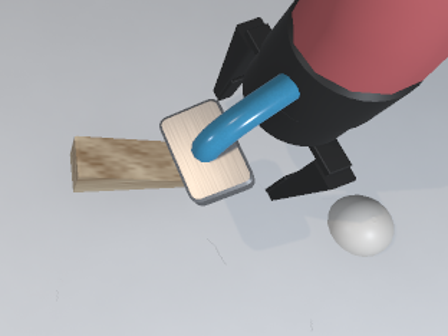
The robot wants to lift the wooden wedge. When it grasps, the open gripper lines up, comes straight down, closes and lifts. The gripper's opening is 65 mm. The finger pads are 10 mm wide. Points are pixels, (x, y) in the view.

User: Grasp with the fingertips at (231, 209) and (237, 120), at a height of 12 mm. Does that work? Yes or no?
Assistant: No
